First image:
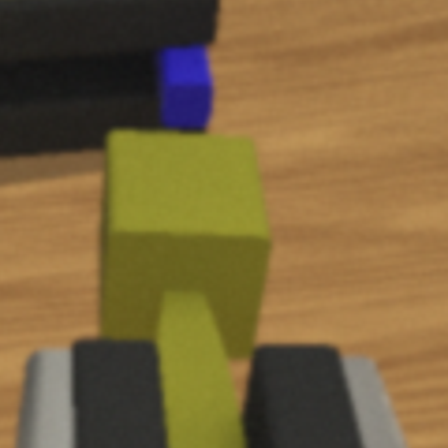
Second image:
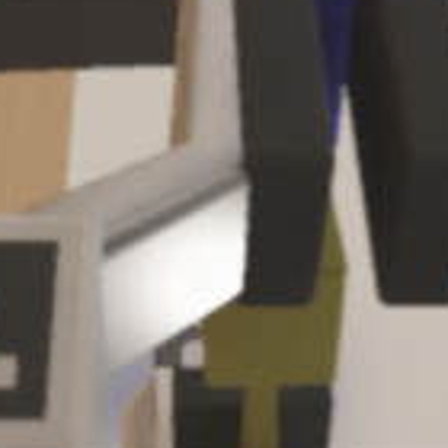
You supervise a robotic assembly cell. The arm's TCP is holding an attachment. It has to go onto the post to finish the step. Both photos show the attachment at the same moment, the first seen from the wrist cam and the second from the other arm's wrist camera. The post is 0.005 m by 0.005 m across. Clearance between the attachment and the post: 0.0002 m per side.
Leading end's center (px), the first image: (174, 194)
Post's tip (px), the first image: (188, 105)
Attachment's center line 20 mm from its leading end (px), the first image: (185, 323)
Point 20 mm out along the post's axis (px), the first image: (205, 220)
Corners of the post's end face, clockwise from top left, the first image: (164, 83), (214, 83), (210, 127), (161, 126)
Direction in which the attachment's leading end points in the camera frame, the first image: [0.02, -0.66, 0.75]
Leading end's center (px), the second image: (271, 223)
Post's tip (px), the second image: (311, 132)
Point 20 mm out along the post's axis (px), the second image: (298, 272)
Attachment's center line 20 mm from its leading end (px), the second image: (264, 355)
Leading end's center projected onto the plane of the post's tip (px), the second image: (276, 145)
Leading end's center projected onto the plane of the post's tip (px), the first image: (166, 135)
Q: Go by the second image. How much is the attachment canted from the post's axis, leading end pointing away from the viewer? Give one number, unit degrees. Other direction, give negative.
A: 1
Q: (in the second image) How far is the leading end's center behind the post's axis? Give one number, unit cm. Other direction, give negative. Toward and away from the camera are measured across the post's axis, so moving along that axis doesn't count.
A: -0.24
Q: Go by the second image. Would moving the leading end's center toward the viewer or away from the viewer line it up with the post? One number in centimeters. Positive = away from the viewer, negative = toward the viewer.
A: 0.24
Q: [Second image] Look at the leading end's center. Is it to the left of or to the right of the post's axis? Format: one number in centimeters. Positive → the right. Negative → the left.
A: -0.33
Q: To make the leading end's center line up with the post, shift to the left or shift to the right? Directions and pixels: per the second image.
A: Right
